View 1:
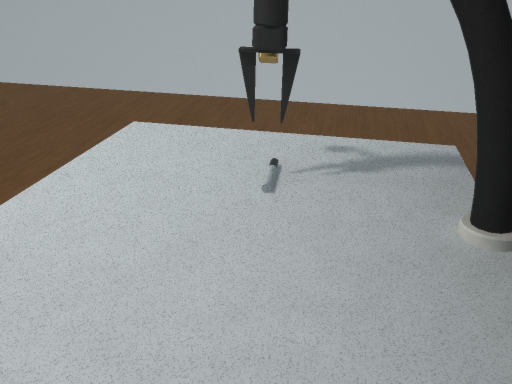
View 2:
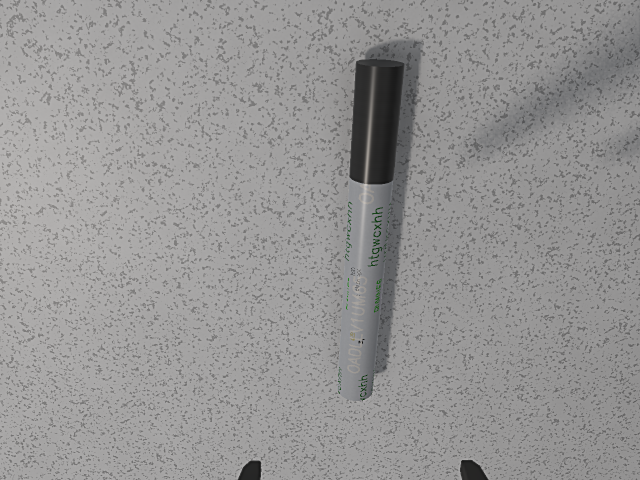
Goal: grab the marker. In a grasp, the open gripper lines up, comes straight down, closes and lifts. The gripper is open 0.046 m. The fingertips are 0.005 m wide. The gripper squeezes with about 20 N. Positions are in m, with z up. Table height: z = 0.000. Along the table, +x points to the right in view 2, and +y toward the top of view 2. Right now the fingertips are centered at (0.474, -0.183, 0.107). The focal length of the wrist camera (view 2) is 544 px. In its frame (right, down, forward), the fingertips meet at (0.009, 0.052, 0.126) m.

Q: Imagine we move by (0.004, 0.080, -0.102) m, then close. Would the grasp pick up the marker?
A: No

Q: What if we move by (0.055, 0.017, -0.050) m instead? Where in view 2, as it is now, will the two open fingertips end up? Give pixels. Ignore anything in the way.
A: (457, 287) and (611, 287)

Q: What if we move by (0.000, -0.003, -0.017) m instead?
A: (267, 418) and (443, 418)
